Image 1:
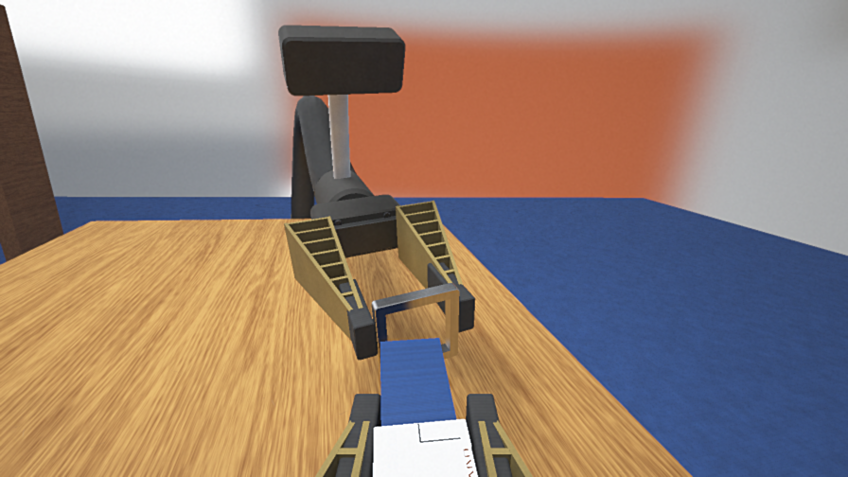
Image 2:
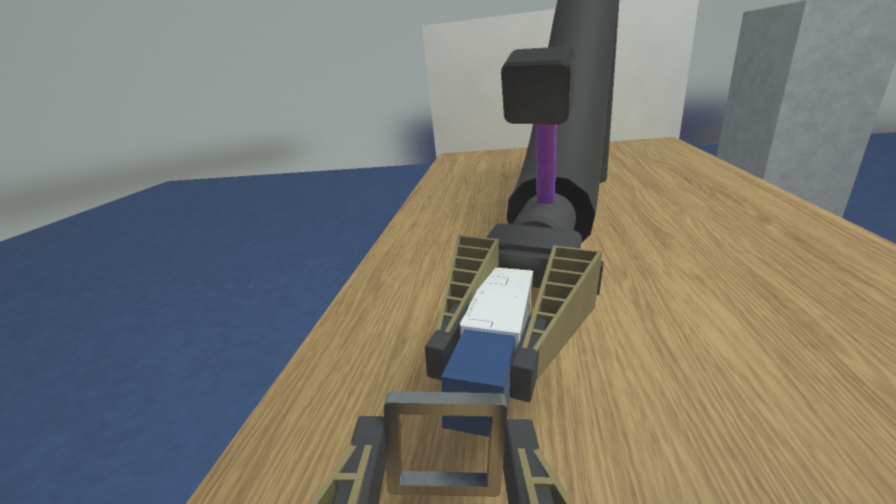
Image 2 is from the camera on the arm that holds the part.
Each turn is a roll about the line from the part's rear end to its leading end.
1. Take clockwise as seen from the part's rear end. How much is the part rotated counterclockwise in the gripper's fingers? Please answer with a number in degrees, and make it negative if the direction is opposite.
0

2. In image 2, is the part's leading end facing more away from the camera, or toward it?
away
